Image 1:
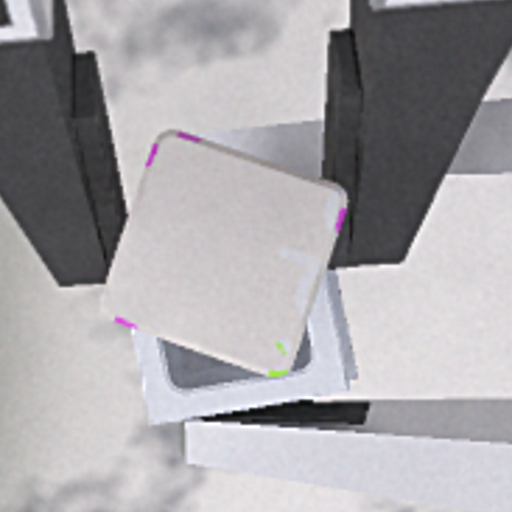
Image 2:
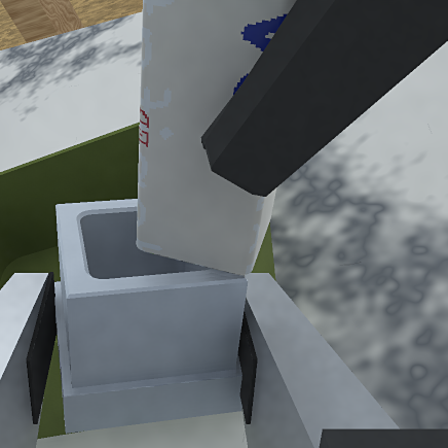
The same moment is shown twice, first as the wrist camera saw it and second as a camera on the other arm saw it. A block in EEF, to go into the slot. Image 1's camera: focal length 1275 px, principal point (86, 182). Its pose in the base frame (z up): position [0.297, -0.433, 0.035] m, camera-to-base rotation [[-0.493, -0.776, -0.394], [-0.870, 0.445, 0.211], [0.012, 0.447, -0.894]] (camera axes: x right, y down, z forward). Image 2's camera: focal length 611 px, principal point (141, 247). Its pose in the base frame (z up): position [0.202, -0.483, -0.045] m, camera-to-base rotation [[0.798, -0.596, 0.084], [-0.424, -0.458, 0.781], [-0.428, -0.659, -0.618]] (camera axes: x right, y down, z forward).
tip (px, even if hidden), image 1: (222, 231)
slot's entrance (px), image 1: (228, 308)
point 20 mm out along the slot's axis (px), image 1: (218, 327)
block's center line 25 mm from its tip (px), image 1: (222, 240)
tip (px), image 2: (205, 232)
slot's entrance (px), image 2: (143, 237)
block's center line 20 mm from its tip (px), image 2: (218, 114)
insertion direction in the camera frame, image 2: [-0.02, 0.83, 0.55]
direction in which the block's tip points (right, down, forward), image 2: [-0.03, 0.80, 0.60]
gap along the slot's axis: 0.8 mm
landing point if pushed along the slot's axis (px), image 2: (205, 237)
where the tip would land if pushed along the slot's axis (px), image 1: (222, 231)
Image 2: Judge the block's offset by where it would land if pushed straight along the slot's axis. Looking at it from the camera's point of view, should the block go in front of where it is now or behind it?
front
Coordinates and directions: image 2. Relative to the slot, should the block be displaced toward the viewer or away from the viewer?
Toward the viewer
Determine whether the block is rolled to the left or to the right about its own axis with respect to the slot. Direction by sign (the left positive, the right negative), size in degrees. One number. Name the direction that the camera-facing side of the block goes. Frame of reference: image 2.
+30
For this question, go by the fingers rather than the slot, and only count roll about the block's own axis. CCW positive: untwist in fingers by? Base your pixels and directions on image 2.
+23°
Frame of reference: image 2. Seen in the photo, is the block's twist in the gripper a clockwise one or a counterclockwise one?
It's a clockwise twist.
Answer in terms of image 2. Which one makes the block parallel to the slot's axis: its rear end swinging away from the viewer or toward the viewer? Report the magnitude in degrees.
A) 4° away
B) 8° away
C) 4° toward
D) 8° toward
A
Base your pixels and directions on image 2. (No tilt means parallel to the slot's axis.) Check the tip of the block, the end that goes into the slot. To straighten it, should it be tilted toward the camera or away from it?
Toward the camera
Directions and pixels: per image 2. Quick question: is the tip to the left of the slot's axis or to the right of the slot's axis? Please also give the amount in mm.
9.8 mm right
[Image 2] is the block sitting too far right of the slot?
yes
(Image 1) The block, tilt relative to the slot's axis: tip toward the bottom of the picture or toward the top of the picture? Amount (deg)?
1° down
